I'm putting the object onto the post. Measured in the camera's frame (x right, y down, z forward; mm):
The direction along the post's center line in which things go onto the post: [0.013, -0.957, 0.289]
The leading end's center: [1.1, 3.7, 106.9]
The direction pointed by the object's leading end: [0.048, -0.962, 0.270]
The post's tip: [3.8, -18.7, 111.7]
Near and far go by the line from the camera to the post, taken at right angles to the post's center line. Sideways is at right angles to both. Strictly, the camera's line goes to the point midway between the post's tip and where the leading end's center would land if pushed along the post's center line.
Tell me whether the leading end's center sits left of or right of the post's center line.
Left

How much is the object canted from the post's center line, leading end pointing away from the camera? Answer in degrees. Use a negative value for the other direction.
-1

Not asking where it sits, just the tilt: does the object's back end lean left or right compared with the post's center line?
Left

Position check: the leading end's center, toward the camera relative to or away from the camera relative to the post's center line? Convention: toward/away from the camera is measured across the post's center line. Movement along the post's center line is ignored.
Away
